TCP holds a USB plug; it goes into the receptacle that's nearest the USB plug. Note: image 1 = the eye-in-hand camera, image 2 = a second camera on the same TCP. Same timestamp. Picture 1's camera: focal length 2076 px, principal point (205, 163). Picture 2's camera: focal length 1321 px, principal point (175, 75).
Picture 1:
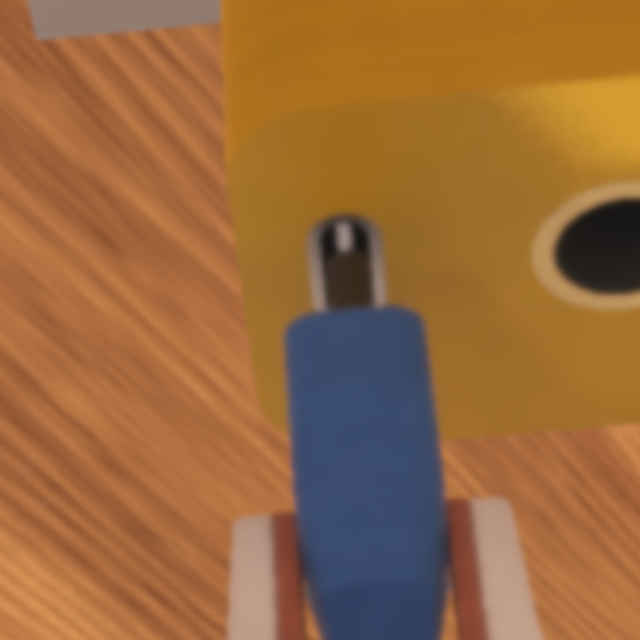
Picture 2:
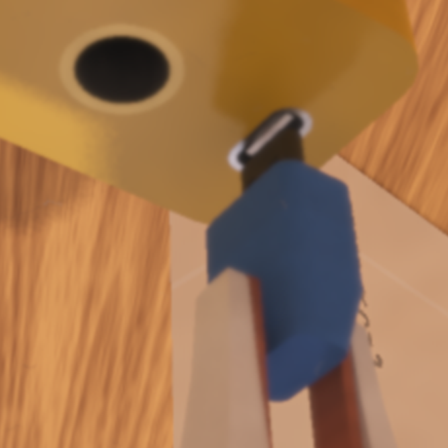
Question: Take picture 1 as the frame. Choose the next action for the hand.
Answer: It's lined up and straight, so guide it straight in.
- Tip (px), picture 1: (350, 291)
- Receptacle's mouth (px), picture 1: (347, 270)
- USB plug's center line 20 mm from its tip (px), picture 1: (375, 560)
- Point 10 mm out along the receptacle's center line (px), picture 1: (358, 395)
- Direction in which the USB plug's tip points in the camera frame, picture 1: [-0.02, -0.70, 0.71]
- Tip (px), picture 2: (270, 152)
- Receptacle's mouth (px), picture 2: (269, 140)
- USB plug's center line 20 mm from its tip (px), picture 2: (286, 322)
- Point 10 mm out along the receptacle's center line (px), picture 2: (276, 219)
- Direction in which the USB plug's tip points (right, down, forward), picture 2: [-0.02, -0.70, 0.71]
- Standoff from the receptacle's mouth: 1.7 mm
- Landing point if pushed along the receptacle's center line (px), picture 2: (269, 139)
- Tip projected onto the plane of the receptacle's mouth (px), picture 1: (348, 271)
